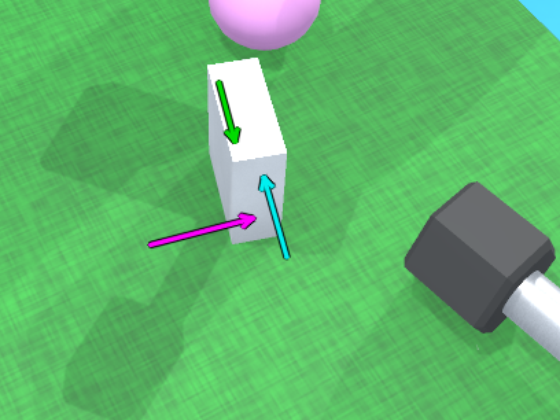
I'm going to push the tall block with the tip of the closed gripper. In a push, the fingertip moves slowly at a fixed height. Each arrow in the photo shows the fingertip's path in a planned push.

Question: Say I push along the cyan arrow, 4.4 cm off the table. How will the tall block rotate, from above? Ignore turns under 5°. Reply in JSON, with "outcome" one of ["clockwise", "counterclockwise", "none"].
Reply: {"outcome": "none"}
